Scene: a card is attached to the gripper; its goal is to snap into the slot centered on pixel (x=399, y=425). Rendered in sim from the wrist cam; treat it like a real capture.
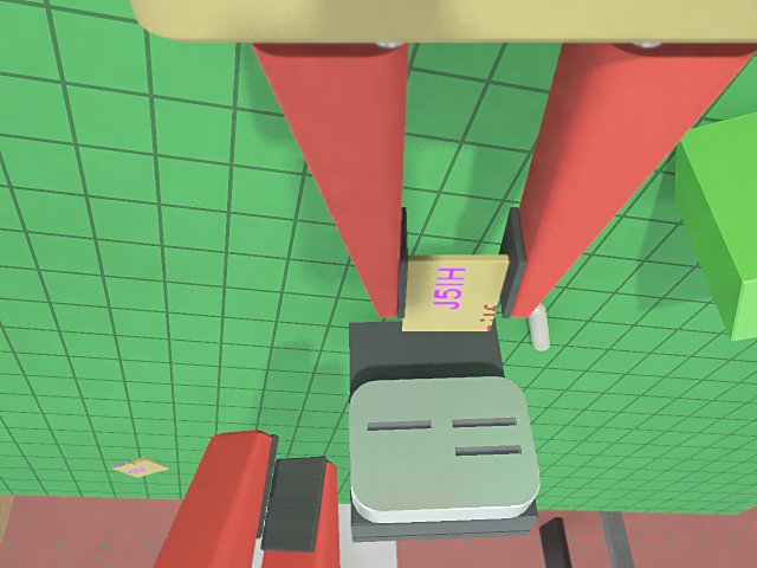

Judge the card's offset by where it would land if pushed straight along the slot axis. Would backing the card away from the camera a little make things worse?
No
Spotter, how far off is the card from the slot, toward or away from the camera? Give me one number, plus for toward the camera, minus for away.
+6 mm
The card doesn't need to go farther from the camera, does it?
Yes, it does.
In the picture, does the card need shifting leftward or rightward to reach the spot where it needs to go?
It needs shifting leftward.
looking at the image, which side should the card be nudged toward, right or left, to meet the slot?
left
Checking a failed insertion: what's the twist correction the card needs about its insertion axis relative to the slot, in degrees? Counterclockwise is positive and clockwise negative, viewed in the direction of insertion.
2°
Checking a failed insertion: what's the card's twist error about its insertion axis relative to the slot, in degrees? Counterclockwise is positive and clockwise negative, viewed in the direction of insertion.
-2°
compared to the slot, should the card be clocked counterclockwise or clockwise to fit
counterclockwise
